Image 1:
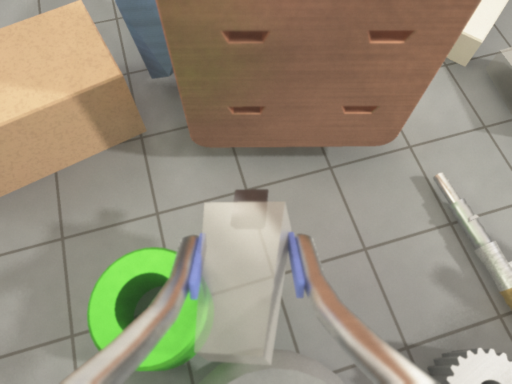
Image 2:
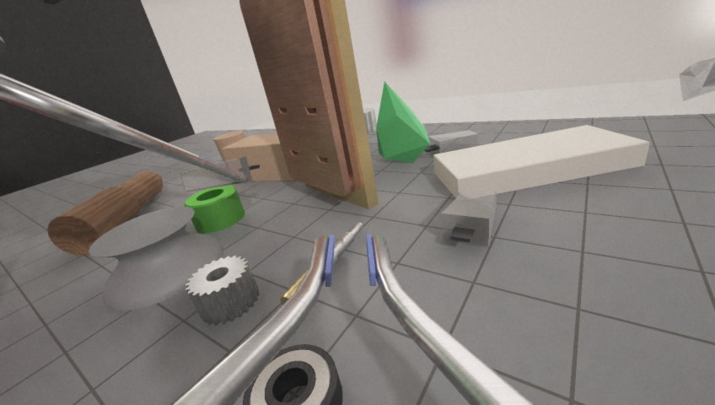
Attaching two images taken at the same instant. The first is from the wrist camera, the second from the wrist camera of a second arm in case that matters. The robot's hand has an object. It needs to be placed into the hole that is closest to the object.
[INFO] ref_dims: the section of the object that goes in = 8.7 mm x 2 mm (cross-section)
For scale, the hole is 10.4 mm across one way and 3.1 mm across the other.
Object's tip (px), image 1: (252, 191)
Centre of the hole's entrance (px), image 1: (246, 110)
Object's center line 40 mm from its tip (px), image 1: (234, 357)
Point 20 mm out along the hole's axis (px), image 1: (247, 172)
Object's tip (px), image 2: (258, 166)
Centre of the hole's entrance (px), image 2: (294, 153)
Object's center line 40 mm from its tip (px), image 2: (183, 182)
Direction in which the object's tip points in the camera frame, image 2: [0.83, -0.27, 0.49]
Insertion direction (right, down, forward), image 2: [0.75, -0.40, 0.52]
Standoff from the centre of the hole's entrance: 0.0258 m
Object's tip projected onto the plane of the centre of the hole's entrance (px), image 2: (295, 152)
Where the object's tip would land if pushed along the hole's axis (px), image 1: (251, 108)
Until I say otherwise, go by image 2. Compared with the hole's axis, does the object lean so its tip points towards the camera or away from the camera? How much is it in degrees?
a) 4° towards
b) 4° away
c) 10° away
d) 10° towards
a
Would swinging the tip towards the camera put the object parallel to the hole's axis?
No
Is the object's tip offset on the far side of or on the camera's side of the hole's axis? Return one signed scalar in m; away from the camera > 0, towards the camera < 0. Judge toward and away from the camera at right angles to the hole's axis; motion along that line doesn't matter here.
-0.0015
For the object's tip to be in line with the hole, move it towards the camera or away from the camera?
Away
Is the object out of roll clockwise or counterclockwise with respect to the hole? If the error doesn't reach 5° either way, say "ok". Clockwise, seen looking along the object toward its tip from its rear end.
Counterclockwise
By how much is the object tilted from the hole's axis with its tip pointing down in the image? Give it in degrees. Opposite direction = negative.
8
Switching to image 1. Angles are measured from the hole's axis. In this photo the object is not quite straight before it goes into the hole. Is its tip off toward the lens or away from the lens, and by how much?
Away from the lens, 7°
